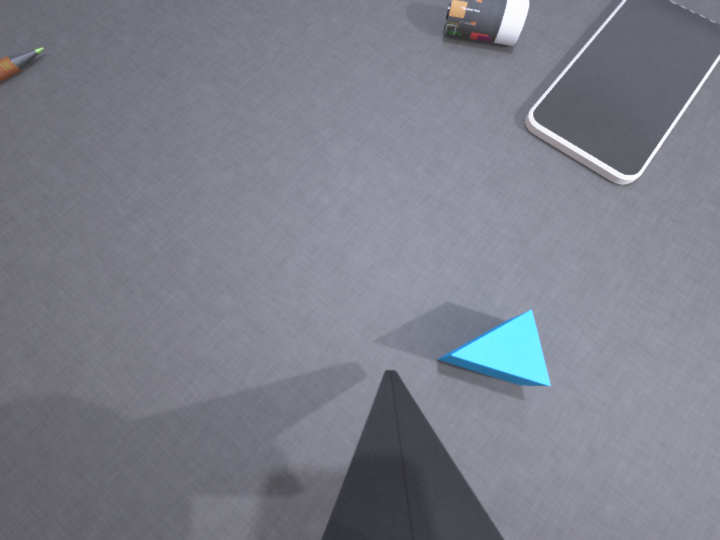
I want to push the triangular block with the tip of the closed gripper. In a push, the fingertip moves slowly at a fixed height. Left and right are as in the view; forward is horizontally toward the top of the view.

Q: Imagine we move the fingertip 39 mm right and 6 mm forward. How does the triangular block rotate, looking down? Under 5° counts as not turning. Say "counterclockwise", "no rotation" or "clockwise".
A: clockwise

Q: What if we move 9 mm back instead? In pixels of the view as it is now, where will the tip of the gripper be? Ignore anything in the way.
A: [390, 395]
